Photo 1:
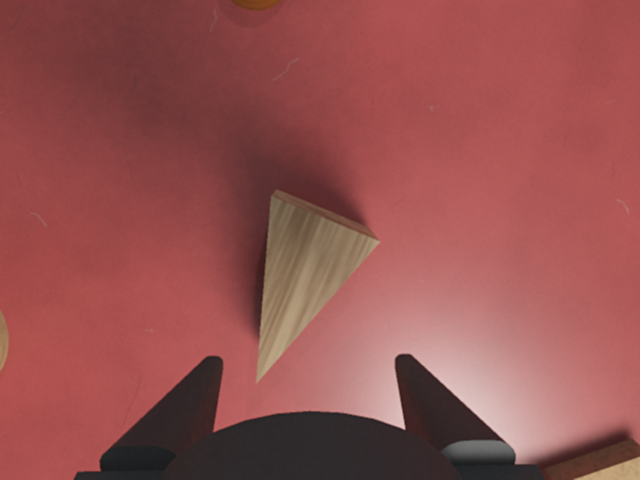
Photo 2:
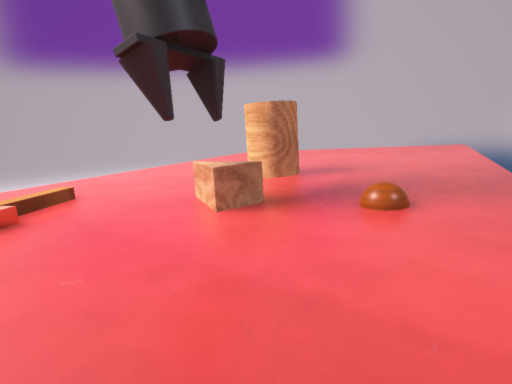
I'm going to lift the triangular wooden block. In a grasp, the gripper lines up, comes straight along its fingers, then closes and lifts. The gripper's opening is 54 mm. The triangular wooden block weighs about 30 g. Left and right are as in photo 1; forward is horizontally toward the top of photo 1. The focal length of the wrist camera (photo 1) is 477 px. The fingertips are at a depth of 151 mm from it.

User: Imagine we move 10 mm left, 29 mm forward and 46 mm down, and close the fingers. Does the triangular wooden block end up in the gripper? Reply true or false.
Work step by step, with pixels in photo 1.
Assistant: Open fingertips: (215, 244) and (351, 243)
Their height above the table: 21 mm
Way in: a finger hits the triangular wooden block at (358, 263).
Answer: false

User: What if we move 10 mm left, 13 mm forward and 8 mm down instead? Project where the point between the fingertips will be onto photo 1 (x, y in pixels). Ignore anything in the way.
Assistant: (279, 315)

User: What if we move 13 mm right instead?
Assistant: (351, 361)

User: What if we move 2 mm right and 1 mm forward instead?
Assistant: (314, 359)

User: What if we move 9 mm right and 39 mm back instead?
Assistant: (336, 471)

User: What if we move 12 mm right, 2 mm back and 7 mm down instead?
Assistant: (345, 357)

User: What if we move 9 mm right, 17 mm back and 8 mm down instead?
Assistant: (335, 397)

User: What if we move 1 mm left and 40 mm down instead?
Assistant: (306, 318)
